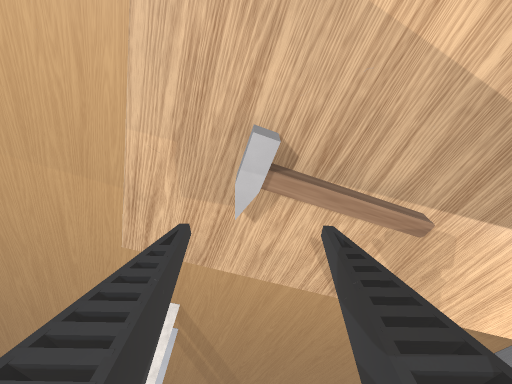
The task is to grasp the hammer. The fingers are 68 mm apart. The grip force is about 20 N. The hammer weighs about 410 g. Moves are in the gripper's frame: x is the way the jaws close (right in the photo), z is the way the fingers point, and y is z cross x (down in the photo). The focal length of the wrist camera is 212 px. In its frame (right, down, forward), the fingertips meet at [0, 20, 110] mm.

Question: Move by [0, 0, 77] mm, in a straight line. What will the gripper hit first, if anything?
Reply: Nothing
